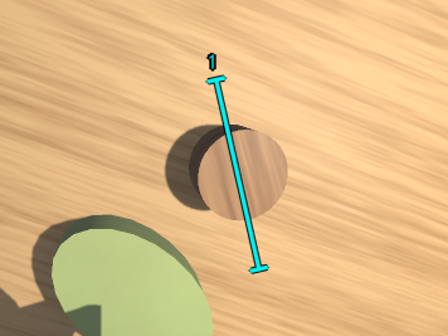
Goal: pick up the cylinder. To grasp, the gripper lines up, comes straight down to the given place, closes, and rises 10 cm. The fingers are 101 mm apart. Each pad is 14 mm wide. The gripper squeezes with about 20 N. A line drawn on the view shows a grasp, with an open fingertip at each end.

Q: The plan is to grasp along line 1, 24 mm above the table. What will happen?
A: It's held firmly, and lifts cleanly.
